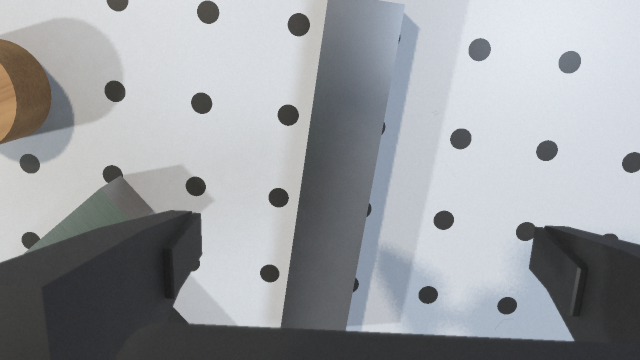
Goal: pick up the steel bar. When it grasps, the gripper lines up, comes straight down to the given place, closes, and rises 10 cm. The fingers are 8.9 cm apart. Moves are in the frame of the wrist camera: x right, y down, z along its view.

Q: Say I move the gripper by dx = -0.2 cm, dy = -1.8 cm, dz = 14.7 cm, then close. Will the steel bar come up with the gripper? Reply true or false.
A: true

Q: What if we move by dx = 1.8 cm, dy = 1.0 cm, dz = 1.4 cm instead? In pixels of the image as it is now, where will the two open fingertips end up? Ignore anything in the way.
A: (272, 262) and (571, 275)

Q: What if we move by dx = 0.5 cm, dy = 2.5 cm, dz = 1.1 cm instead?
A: (227, 313) and (532, 327)

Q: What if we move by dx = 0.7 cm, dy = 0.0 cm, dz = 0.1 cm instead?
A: (228, 234) and (554, 247)

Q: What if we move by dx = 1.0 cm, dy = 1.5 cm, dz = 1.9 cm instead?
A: (249, 275) and (538, 287)
